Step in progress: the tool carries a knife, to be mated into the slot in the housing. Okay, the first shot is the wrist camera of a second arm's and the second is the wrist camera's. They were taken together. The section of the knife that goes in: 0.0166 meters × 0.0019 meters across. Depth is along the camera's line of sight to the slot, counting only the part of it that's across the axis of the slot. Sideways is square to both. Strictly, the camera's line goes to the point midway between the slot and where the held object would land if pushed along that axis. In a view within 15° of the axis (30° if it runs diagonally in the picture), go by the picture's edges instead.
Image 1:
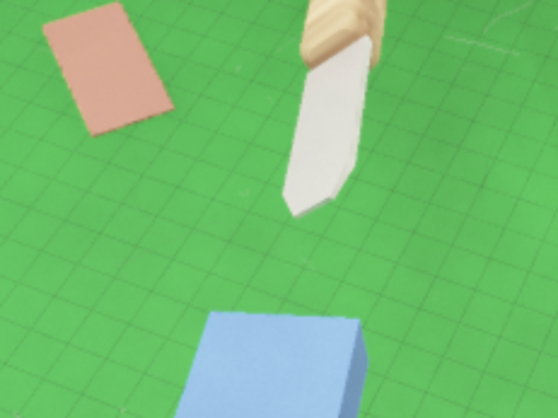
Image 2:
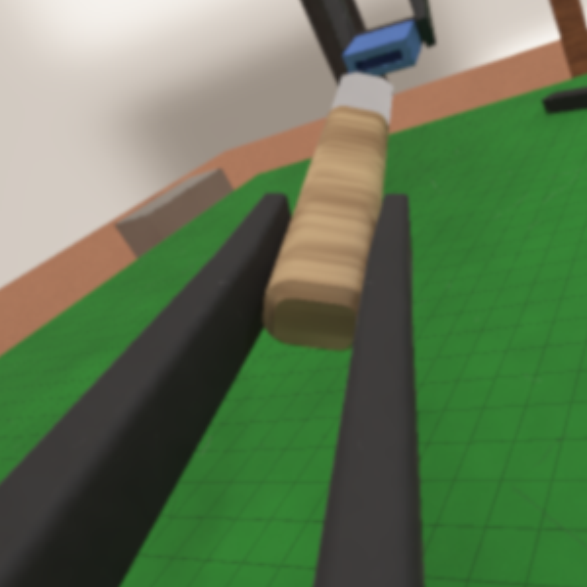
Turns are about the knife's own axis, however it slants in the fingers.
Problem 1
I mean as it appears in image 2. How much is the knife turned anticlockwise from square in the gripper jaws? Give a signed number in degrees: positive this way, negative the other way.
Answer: -13
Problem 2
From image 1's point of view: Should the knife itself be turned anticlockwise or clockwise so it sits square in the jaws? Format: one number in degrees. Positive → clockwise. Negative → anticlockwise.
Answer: 13
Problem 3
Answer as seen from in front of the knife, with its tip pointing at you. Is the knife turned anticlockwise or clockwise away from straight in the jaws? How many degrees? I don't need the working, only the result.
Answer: anticlockwise, 13 deg
